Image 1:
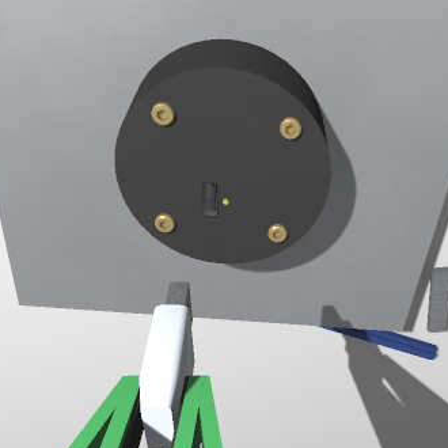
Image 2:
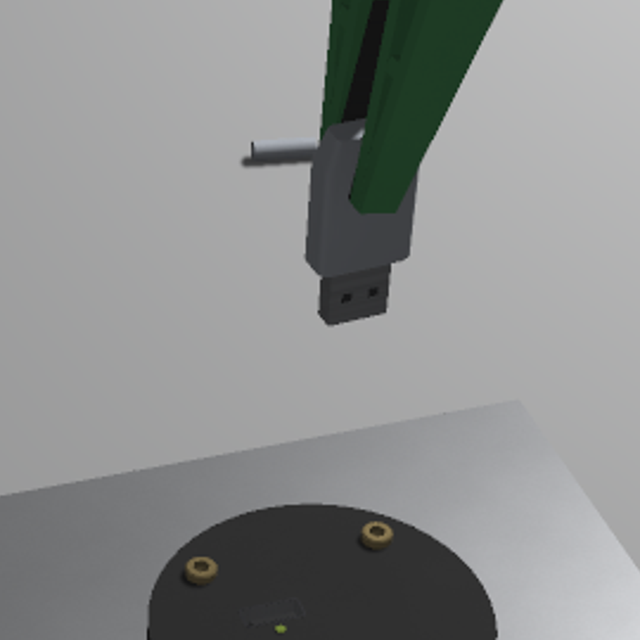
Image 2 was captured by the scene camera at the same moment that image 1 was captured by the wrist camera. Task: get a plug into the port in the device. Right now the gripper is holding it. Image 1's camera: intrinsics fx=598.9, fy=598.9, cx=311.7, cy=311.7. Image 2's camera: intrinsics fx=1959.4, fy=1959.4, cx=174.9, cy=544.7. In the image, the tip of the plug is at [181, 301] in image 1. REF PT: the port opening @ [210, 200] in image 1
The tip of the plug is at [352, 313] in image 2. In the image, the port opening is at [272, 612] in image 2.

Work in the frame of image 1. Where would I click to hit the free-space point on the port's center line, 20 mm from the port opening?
[205, 231]
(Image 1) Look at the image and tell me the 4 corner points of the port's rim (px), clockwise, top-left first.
[203, 183], [218, 184], [216, 216], [202, 214]
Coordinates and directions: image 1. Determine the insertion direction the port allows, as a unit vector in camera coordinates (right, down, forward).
[-0.06, -0.65, 0.76]
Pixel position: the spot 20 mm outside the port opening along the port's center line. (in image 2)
[276, 540]
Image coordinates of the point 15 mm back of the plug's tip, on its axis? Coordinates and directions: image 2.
[358, 244]
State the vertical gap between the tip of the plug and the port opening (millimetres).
70.8
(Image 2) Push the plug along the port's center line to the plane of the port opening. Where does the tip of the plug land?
[327, 593]
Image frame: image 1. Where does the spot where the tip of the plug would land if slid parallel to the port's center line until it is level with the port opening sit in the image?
[205, 165]
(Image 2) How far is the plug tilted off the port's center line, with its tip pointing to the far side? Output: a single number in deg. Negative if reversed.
0
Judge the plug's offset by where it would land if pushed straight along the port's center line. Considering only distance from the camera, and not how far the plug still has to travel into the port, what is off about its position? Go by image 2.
It is too far from the camera
